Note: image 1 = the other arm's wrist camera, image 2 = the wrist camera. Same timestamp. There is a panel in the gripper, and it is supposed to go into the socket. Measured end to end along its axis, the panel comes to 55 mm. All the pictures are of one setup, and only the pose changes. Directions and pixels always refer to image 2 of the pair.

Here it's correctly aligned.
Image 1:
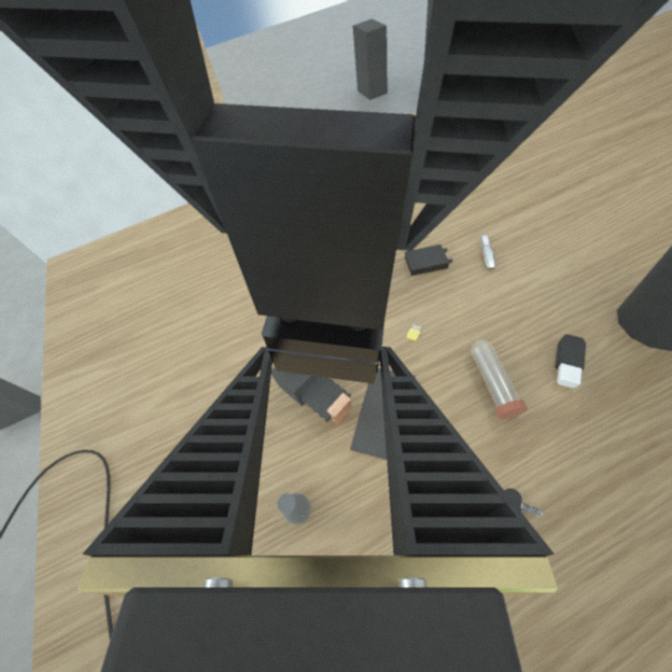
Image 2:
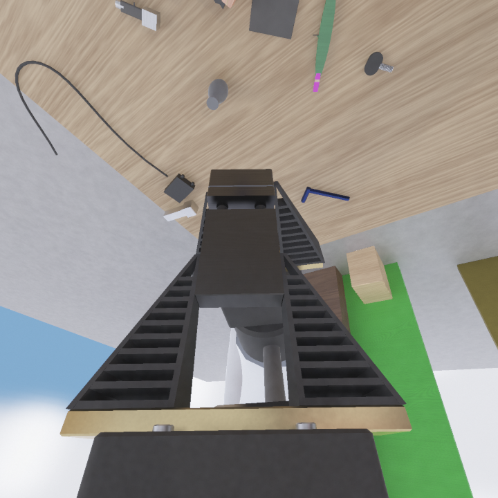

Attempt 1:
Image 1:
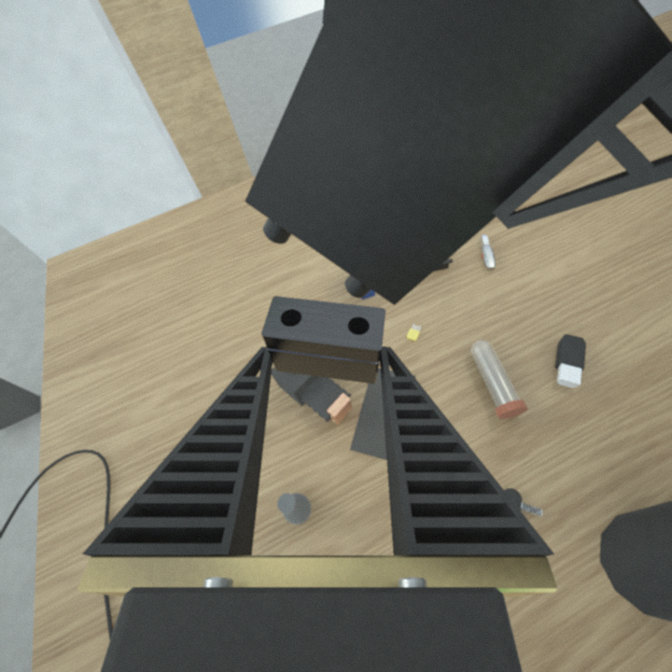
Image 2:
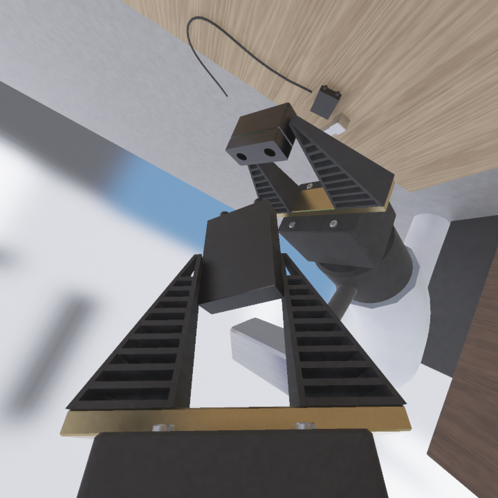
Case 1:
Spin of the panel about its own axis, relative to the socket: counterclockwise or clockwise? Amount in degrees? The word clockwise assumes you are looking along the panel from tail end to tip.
clockwise, 8°
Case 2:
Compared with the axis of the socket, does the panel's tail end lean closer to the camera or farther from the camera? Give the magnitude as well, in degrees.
closer, 31°
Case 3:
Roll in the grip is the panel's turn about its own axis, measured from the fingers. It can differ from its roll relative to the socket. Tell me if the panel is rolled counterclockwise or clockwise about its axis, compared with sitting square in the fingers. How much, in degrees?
counterclockwise, 25°
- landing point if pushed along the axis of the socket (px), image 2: (260, 160)
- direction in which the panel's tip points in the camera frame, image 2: [-0.01, -0.78, 0.63]

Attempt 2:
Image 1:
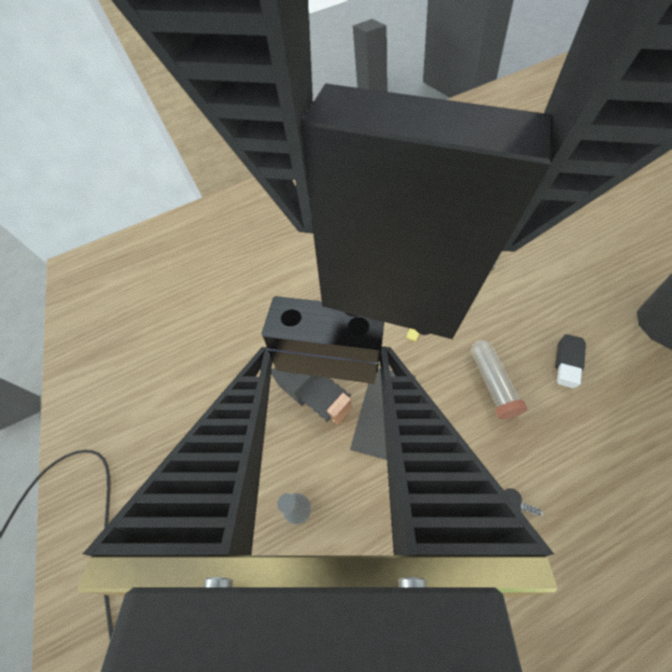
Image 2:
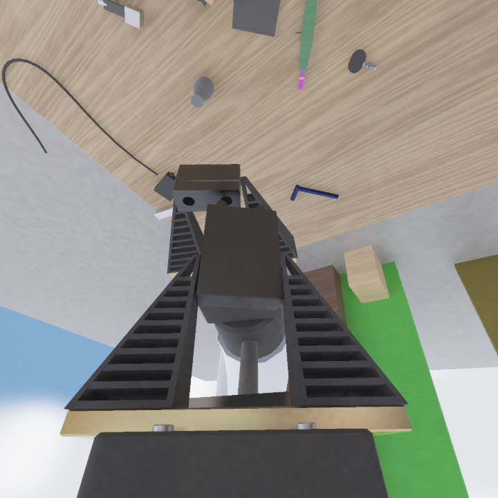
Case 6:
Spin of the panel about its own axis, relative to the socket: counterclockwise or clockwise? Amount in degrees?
clockwise, 9°
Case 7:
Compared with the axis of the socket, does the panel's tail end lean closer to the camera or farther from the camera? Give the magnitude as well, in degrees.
farther, 3°
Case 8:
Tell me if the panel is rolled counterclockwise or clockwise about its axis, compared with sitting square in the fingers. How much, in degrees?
clockwise, 9°
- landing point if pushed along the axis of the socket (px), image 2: (241, 199)
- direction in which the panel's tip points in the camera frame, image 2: [-0.01, -0.81, 0.58]
